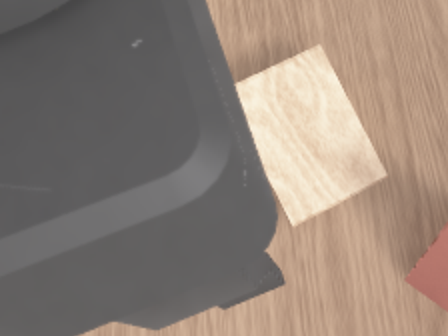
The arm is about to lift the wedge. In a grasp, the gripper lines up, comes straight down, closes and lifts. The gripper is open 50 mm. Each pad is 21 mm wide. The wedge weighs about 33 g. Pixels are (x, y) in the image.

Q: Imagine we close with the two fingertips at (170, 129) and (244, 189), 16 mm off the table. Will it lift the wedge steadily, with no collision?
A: No
